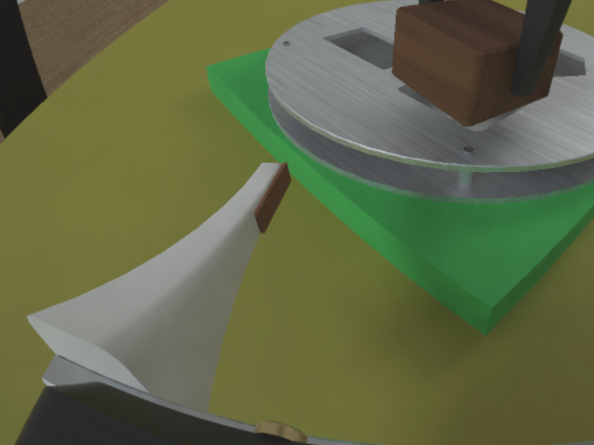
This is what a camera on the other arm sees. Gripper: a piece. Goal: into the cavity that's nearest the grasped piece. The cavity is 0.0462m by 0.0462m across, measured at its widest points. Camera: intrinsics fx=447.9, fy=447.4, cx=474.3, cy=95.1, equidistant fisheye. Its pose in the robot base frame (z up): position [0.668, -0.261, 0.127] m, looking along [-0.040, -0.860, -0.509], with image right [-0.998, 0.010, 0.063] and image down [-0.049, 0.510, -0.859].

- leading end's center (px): [470, 85]
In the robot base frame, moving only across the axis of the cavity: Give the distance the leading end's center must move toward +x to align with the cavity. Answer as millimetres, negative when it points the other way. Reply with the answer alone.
-1
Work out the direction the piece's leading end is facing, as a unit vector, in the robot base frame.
[0.08, 0.03, -1.00]
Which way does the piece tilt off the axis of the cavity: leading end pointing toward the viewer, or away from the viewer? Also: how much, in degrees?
1° away
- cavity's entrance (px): [470, 93]
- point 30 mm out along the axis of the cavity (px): [477, 28]
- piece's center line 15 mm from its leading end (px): [475, 49]
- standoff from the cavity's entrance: 13 mm
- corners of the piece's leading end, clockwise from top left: [391, 74], [473, 53], [548, 96], [466, 128]
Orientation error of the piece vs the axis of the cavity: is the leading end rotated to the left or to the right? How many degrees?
2° left
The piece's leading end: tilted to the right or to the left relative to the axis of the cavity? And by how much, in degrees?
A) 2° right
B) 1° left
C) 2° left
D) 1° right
C
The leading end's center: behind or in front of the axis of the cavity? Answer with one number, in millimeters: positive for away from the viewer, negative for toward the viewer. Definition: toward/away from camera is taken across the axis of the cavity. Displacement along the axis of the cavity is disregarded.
-18
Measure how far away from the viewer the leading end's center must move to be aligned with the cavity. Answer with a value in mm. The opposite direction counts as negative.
18
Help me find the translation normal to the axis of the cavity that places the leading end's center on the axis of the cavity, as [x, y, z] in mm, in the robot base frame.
[-1.3, -18.3, -1.1]
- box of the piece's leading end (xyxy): [391, 53, 548, 128]
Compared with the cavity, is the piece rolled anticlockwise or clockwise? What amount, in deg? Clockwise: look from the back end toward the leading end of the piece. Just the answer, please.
7° clockwise
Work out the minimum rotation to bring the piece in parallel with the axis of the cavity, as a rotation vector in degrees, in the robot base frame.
[2, 2, 0]
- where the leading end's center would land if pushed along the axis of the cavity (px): [466, 113]
